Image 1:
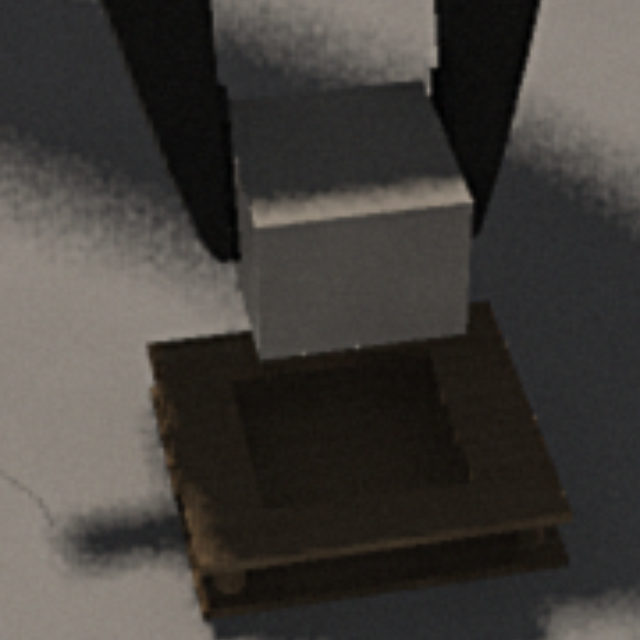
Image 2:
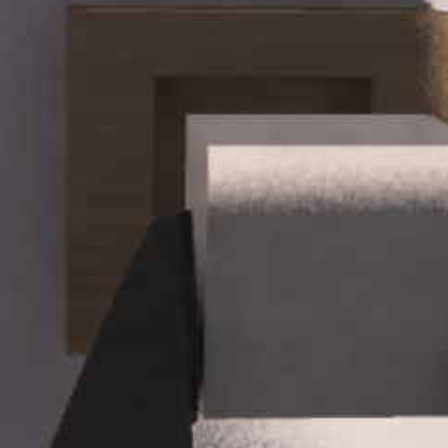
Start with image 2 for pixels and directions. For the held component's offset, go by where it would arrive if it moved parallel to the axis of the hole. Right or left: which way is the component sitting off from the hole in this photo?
right

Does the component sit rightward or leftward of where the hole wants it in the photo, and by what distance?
Rightward, 0.9 mm
